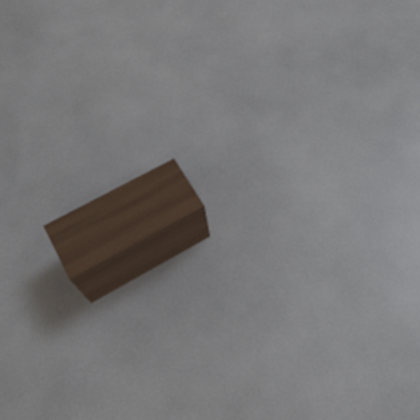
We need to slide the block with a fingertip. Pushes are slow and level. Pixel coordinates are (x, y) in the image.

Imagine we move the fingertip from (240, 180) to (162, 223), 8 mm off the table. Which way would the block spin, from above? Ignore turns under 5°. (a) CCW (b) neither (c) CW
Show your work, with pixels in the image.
In the image, it goes mostly left.
The center of mass is at (132, 231). Projected to the push's height, it's at (135, 238).
The push's line passes through the center of mass.
Pushing left, through the center of mass, slides it with almost no turn.
Answer: b
